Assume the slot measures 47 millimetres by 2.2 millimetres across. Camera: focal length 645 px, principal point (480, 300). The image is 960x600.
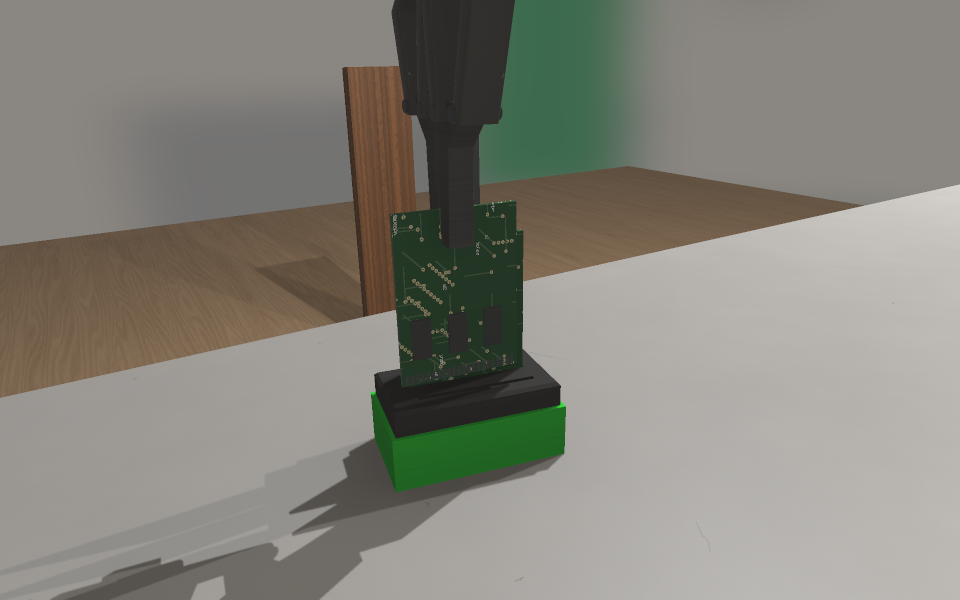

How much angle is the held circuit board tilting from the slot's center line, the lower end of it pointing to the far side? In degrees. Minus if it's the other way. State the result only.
-1
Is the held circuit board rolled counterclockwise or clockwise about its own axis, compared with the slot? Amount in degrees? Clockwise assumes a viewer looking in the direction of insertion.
5° counterclockwise
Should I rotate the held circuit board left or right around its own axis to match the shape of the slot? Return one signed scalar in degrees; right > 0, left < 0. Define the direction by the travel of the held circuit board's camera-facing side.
-5
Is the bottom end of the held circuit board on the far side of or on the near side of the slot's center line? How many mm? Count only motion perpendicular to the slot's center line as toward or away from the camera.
3.3 mm to the near side
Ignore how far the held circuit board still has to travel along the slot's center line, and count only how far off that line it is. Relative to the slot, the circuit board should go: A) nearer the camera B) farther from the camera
B
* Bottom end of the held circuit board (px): (461, 374)
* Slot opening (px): (477, 387)
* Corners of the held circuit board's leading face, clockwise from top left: (402, 385), (514, 361), (516, 363), (403, 387)
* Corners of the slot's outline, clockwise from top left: (417, 397), (532, 376), (534, 378), (419, 400)
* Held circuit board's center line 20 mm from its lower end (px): (459, 324)
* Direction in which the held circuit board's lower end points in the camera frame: [0.02, 0.94, 0.33]
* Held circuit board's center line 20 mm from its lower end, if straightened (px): (459, 324)
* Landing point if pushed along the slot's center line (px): (461, 392)
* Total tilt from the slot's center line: 1°
